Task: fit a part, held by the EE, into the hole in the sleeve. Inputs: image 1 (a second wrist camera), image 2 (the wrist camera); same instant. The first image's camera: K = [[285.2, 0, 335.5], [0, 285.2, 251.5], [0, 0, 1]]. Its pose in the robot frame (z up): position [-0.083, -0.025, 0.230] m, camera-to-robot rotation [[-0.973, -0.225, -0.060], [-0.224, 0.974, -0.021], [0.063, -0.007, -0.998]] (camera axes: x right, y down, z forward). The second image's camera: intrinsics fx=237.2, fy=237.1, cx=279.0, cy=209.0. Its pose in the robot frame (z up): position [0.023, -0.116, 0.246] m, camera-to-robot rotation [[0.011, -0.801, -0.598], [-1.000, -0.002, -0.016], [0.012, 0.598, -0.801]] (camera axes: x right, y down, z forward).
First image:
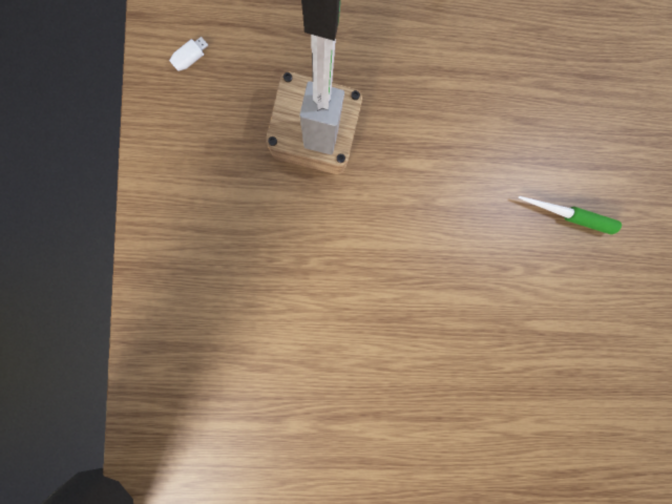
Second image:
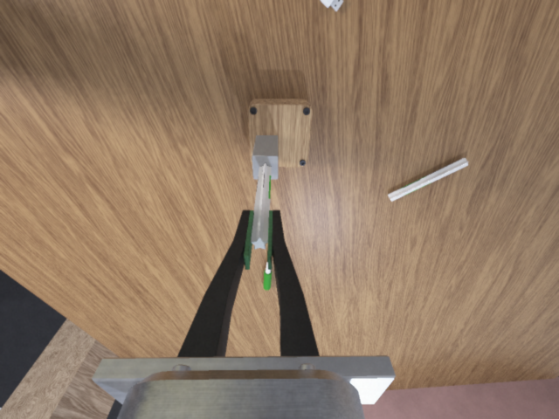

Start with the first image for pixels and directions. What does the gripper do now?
It's lined up and straight, so guide it straight in.
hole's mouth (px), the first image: (322, 103)
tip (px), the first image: (322, 103)
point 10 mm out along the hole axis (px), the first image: (322, 93)
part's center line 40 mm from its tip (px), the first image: (323, 52)
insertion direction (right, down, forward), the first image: [-0.06, 0.01, 1.00]
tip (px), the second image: (265, 168)
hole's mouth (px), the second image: (265, 168)
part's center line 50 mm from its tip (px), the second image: (262, 203)
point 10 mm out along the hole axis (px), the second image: (264, 173)
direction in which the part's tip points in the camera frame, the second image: [-0.01, -0.60, 0.80]
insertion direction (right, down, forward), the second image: [-0.01, -0.60, 0.80]
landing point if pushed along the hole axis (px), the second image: (265, 168)
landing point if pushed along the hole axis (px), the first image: (322, 103)
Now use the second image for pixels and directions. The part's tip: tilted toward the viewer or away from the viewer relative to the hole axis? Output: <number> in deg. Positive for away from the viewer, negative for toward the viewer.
0
